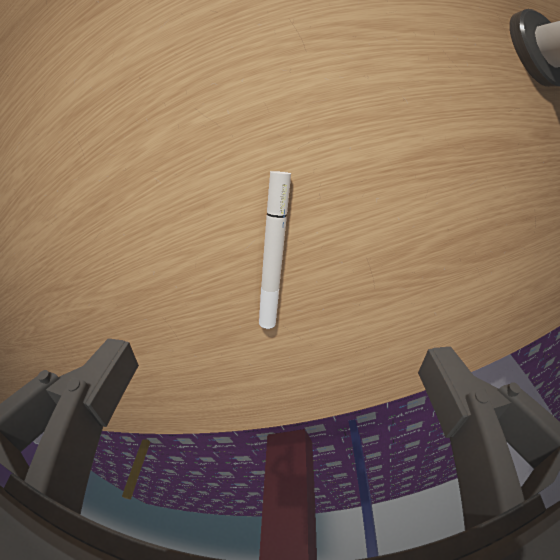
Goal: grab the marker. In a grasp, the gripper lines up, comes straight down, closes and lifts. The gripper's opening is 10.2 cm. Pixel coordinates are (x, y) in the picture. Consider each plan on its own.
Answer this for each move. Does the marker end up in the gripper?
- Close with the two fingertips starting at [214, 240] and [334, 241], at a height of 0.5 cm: Yes
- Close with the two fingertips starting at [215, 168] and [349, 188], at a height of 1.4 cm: No
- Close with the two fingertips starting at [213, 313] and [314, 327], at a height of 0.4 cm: Yes
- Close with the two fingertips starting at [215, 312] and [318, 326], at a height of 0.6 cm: Yes
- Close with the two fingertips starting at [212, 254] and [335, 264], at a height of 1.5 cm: No
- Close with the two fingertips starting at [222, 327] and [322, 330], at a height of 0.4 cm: No
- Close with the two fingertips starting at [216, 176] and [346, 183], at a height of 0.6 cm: Yes
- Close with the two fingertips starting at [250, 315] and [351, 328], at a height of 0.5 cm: Yes
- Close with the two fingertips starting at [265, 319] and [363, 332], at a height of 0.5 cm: No
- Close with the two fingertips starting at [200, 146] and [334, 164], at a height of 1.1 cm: No
